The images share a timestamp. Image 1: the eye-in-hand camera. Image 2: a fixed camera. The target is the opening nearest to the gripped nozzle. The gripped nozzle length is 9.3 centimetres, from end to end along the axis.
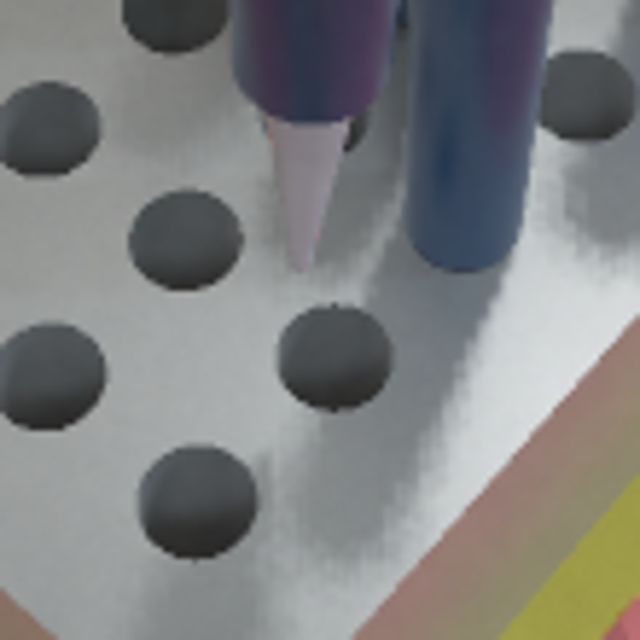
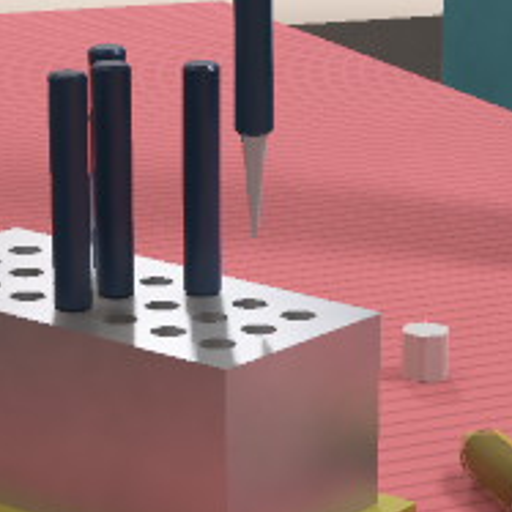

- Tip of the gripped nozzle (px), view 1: (300, 266)
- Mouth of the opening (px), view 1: (334, 357)
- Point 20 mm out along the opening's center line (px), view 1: (332, 247)
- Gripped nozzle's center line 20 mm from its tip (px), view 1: (307, 132)
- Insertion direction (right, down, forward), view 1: [0.00, 0.49, 0.87]
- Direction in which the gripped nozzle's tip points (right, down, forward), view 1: [-0.04, 0.49, 0.87]
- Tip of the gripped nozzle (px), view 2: (254, 238)
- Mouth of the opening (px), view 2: (249, 303)
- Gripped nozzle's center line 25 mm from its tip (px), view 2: (253, 147)
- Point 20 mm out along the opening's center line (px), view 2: (249, 233)
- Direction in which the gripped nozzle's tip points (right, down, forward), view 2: [-0.02, 0.95, 0.31]
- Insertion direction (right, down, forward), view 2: [-0.03, 0.94, 0.35]
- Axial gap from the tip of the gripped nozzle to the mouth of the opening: 1.9 cm
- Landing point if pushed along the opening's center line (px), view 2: (254, 306)
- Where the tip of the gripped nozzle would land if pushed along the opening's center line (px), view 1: (305, 370)
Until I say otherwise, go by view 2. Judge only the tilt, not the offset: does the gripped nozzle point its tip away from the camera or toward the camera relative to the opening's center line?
Toward
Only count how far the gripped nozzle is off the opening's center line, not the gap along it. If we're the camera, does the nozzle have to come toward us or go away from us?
away from us
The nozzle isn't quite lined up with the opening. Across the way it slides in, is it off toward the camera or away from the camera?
toward
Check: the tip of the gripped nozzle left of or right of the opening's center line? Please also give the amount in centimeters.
0.1 cm right
